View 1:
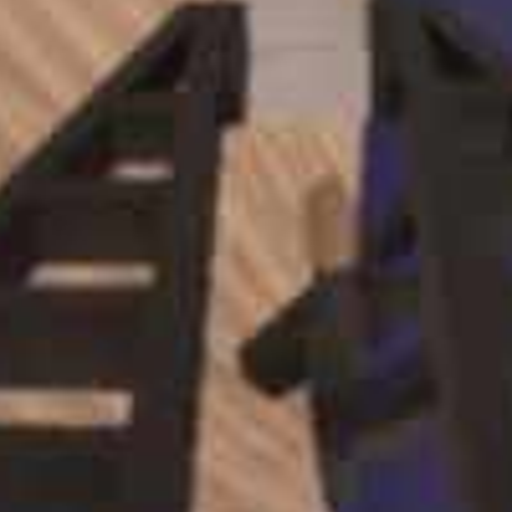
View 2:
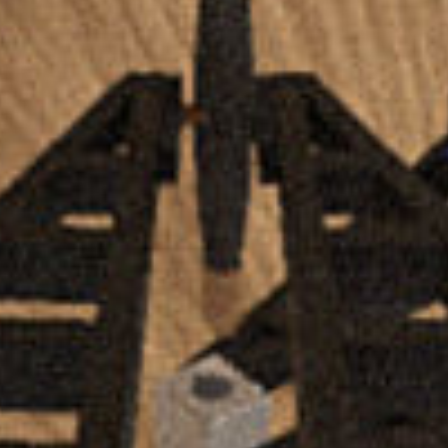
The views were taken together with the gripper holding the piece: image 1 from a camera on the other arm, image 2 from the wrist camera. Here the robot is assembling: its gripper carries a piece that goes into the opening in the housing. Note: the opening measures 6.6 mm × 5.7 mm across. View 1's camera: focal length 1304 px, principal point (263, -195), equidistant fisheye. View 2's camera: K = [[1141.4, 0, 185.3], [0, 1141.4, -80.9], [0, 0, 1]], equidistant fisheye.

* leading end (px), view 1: (330, 181)
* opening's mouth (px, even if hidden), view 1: (310, 99)
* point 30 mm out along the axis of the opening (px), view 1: (318, 314)
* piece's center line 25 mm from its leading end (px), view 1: (335, 350)
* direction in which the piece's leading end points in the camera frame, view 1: [-0.05, -0.96, -0.27]
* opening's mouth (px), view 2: (212, 387)
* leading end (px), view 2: (222, 331)
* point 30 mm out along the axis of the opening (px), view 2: (212, 196)
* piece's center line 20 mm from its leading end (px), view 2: (223, 197)
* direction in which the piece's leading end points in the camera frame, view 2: [0.01, 0.96, 0.27]
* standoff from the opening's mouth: 10.7 mm
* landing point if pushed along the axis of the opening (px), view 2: (221, 394)
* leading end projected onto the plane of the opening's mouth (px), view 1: (328, 99)

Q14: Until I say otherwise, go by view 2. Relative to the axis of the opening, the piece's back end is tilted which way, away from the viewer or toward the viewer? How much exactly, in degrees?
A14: 0 deg

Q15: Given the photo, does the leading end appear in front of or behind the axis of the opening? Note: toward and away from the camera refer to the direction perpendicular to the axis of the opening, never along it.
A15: in front
